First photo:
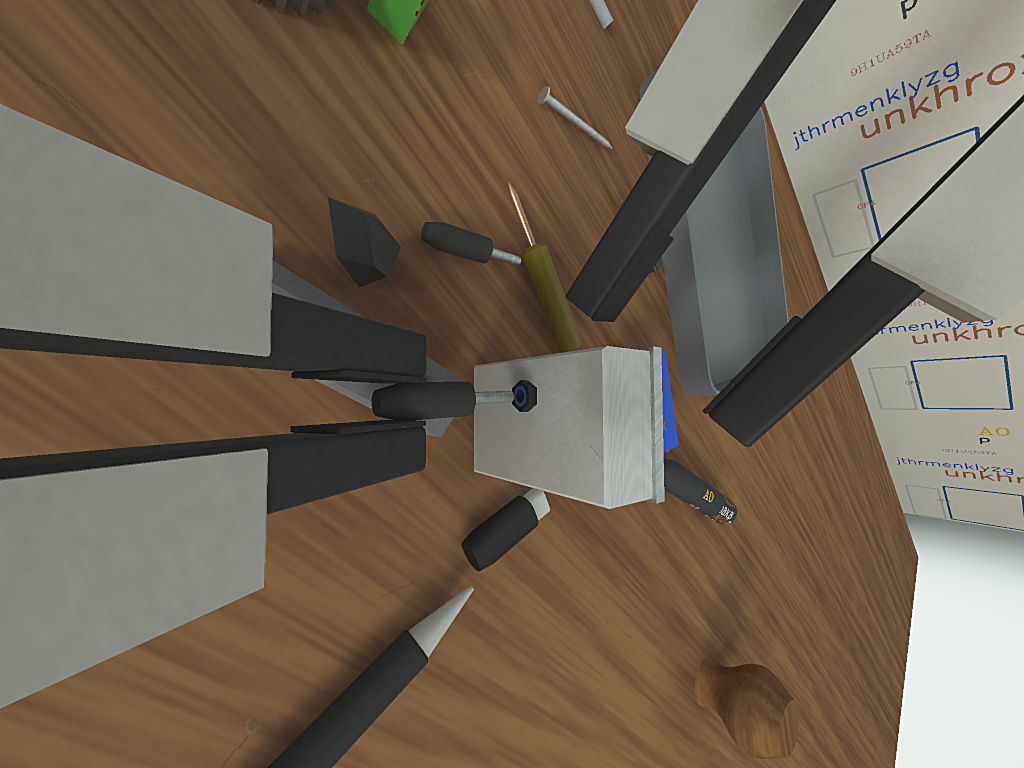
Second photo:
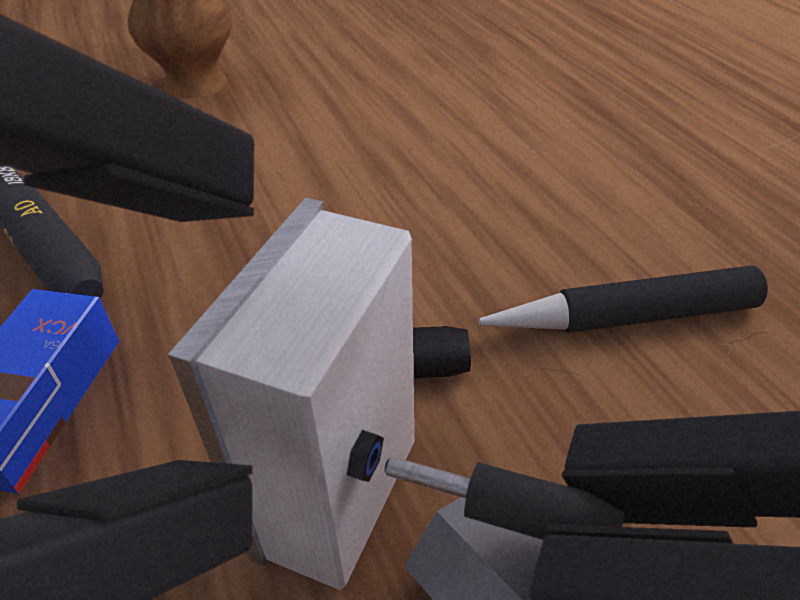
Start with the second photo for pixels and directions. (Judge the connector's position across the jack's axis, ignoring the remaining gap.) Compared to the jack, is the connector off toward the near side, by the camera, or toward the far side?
Toward the far side, 0.9 mm.
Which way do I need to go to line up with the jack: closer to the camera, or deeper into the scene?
Closer to the camera.
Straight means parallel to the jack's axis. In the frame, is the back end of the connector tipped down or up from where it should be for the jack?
up
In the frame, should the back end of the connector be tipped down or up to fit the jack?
down
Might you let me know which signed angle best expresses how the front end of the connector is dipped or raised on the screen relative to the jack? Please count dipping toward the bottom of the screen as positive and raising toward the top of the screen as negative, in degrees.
+3°
